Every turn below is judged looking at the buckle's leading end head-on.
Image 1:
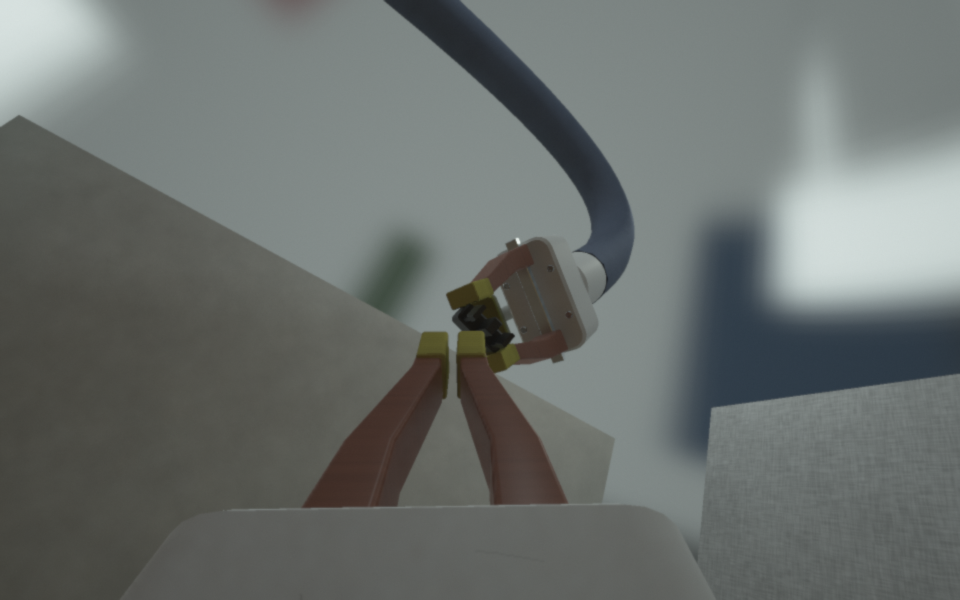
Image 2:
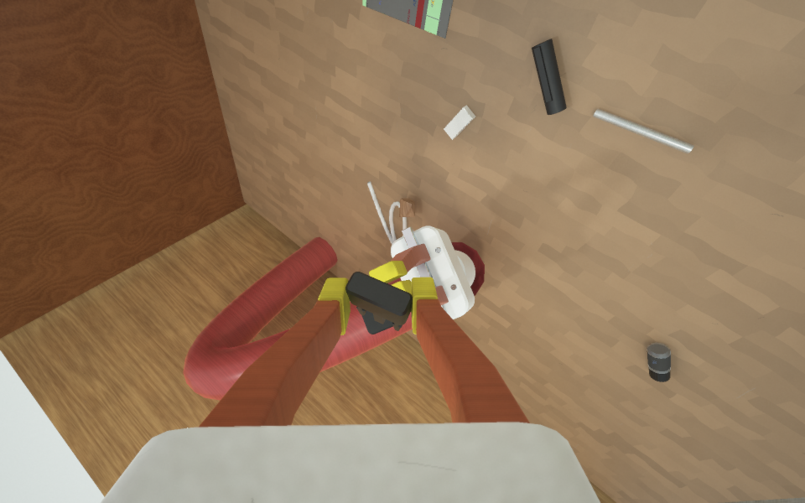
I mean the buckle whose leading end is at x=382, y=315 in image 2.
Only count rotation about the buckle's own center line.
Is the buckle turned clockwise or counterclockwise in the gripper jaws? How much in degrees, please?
counterclockwise, 25.1°
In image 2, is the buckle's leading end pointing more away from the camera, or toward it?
away
